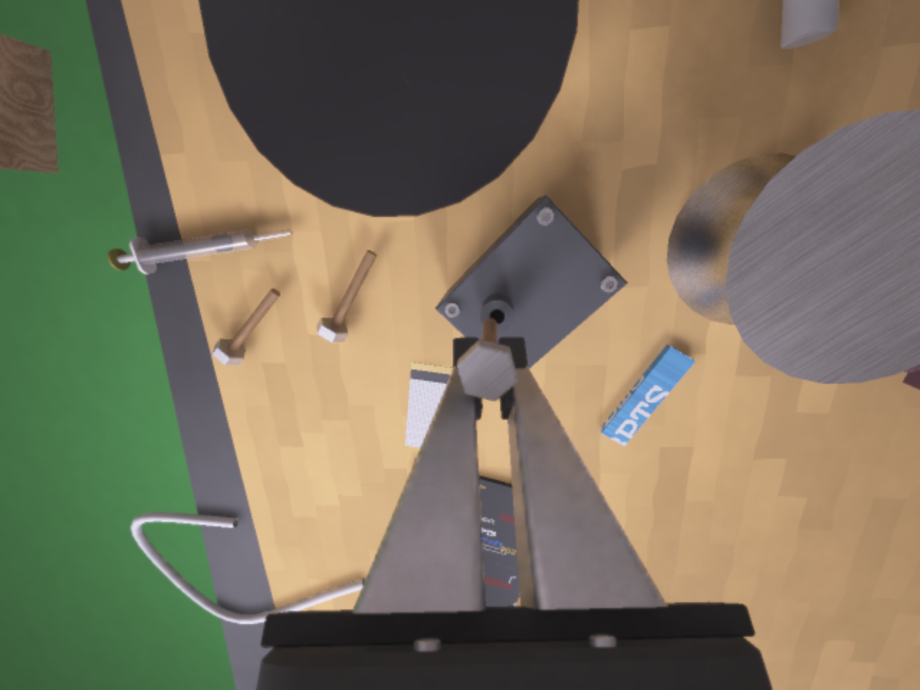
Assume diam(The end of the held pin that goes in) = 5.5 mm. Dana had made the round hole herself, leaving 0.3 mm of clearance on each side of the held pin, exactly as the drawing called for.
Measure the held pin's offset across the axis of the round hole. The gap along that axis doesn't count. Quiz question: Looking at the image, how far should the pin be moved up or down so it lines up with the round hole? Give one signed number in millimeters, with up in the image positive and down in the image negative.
+3.2 mm
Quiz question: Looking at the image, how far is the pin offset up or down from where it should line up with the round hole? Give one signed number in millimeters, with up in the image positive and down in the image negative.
-3.2 mm
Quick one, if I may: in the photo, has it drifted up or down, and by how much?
Down, 3.2 mm
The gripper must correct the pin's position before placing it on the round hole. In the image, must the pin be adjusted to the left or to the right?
To the right
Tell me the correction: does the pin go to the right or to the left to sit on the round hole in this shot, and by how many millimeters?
To the right, 2.6 millimeters
